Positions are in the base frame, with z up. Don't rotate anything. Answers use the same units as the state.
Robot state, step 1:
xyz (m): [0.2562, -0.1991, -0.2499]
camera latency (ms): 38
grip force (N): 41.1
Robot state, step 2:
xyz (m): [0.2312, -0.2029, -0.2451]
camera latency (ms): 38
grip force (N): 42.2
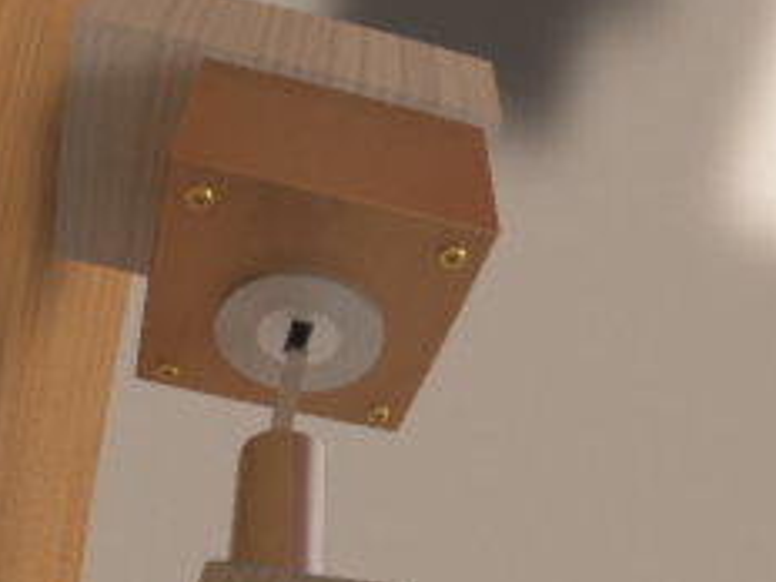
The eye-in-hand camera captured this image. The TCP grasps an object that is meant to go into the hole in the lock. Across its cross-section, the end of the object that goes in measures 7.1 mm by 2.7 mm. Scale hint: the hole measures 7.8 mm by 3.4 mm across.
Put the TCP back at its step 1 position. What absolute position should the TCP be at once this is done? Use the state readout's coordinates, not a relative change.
[0.2562, -0.1991, -0.2499]
